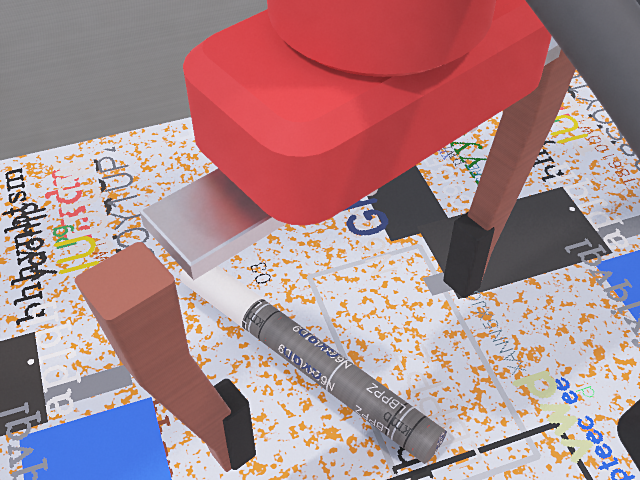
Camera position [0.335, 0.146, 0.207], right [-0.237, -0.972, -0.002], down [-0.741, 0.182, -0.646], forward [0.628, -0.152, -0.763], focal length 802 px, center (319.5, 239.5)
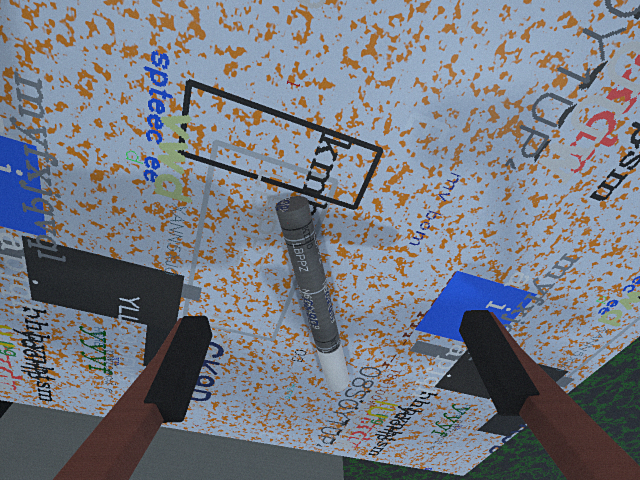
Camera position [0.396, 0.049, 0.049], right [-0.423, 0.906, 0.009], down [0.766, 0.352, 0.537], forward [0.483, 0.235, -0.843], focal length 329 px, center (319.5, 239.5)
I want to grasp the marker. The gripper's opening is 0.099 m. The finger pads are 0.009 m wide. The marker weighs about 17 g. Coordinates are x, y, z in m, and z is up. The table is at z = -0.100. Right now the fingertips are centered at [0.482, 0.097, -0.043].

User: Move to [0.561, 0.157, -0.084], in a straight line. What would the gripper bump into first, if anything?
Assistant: Nothing

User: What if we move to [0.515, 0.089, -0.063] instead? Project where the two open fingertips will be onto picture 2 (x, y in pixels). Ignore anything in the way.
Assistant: [188, 332] and [390, 328]

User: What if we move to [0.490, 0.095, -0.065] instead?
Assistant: [215, 300] and [428, 295]

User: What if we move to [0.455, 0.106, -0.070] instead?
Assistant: [264, 244] and [494, 239]

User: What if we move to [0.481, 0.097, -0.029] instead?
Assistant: [201, 352] and [476, 347]
